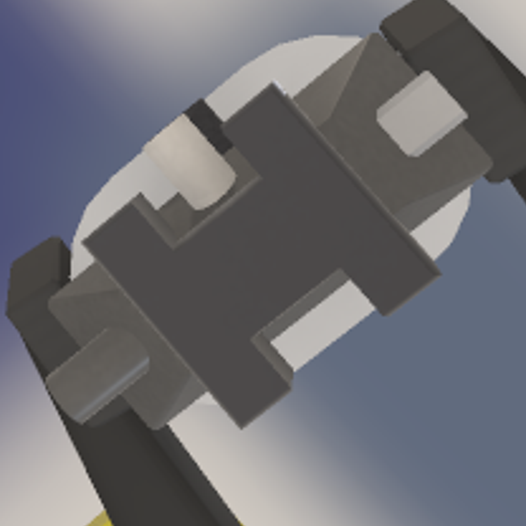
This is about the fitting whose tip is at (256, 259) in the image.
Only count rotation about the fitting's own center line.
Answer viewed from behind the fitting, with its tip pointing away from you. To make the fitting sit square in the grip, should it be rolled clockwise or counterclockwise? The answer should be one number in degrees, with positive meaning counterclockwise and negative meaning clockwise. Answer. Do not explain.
+6.8

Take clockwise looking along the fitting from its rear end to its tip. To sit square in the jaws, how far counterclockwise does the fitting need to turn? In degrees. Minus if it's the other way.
+6.8

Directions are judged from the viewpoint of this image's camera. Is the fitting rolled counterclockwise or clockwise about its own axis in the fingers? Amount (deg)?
6.8° counterclockwise
